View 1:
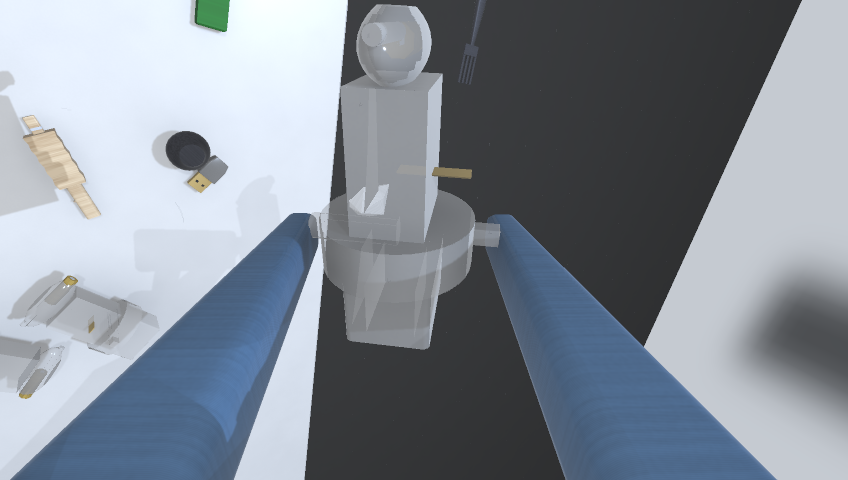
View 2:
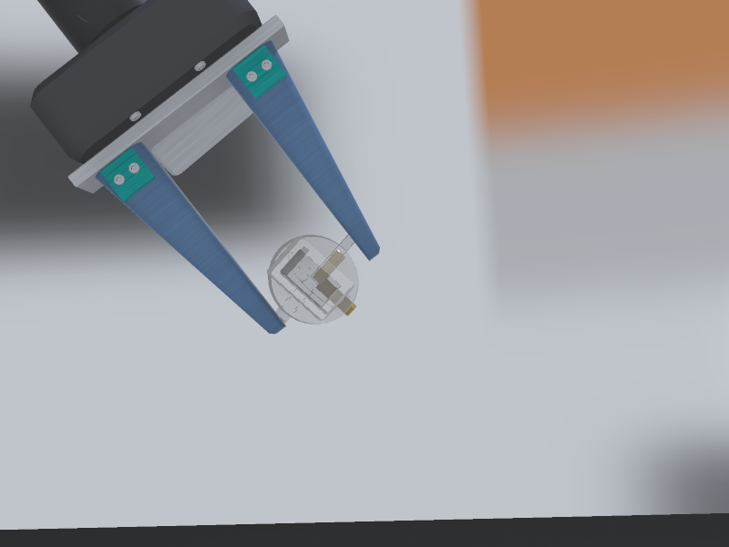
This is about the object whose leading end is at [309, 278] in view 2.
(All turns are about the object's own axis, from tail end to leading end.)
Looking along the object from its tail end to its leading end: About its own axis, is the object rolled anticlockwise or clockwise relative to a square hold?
Clockwise
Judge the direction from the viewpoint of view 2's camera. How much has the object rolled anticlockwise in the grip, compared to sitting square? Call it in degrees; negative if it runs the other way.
10.2
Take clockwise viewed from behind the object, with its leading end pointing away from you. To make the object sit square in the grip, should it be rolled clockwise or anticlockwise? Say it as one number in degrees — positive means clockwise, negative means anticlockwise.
-10.2
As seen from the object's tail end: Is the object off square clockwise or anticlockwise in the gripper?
Clockwise
